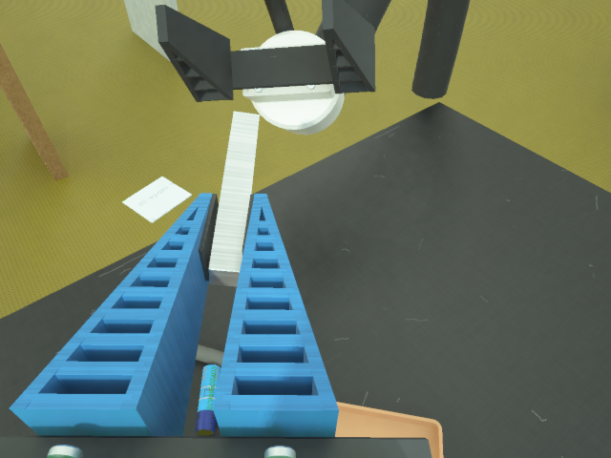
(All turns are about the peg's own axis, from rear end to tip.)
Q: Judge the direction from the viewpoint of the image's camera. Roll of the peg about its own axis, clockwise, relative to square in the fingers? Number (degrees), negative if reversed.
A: 9

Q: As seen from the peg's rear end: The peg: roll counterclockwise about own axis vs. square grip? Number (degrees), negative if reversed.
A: -9

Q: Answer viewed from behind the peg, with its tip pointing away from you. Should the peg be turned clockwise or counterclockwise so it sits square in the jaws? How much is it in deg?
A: counterclockwise, 9°
